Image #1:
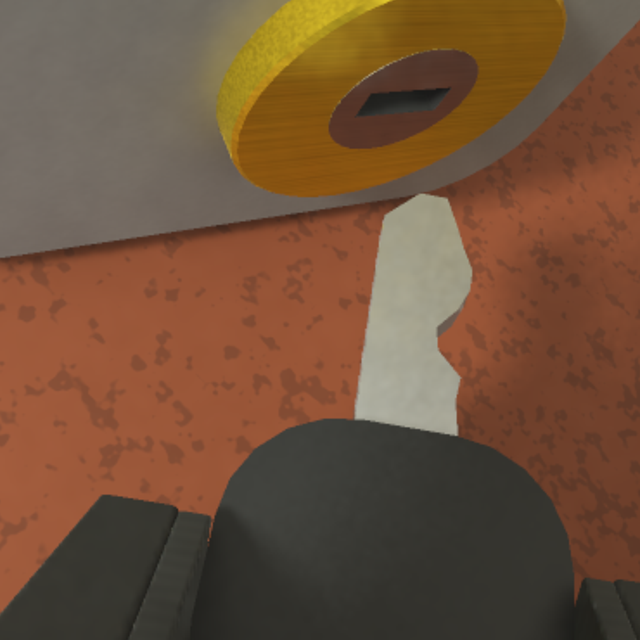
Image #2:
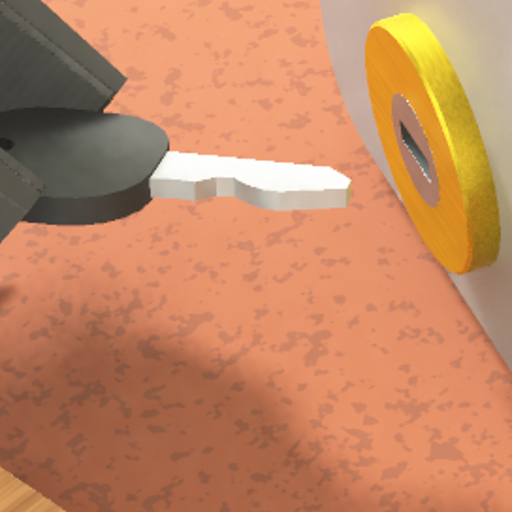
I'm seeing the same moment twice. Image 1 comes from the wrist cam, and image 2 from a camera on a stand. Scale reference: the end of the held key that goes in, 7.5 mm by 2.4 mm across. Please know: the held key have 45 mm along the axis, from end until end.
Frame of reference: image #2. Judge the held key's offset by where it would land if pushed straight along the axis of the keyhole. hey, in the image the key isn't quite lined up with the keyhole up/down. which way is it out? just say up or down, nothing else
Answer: down
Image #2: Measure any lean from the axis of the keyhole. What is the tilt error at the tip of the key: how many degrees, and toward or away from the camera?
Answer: 25° toward the camera
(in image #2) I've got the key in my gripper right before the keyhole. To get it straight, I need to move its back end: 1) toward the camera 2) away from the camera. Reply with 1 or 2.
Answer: 1
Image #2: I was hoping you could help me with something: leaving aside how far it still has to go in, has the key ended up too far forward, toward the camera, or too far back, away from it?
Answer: back
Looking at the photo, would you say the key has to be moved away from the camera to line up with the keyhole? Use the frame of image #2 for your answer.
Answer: No
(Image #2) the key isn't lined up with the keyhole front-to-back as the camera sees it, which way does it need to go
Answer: forward, toward the camera
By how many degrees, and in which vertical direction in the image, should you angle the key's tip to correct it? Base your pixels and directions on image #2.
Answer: 24° up
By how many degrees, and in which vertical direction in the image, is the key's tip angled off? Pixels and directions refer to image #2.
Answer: 24° down
